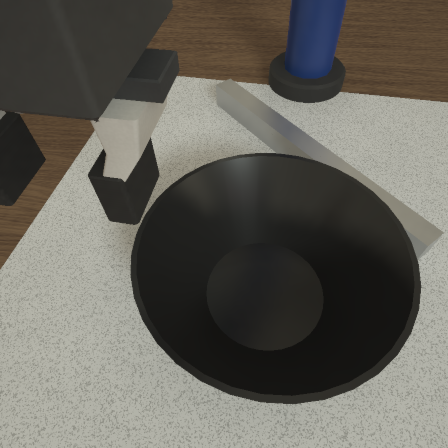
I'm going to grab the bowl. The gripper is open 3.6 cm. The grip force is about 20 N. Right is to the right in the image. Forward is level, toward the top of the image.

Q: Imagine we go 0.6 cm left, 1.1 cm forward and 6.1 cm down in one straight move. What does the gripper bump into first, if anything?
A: Nothing
